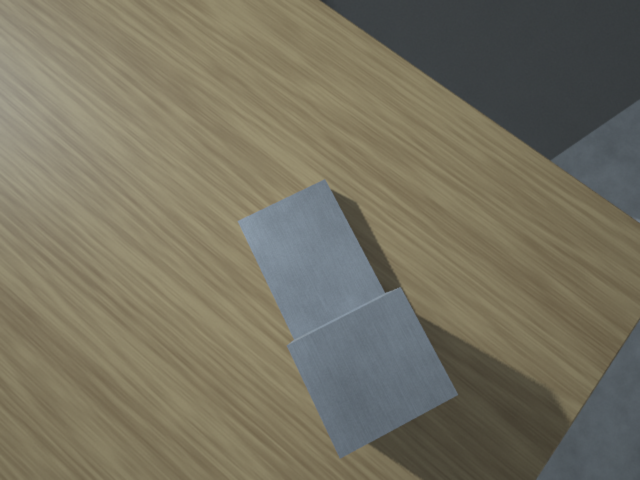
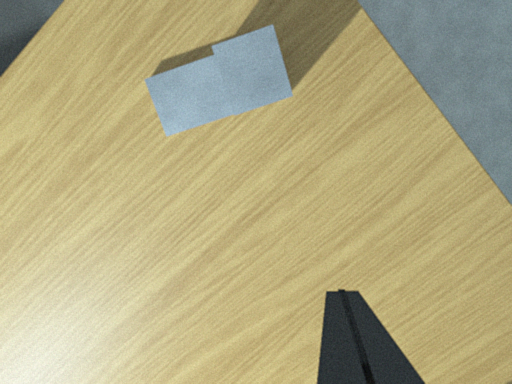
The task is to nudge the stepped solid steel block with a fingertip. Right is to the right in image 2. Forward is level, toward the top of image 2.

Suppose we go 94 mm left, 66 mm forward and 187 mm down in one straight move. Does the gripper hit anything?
No.
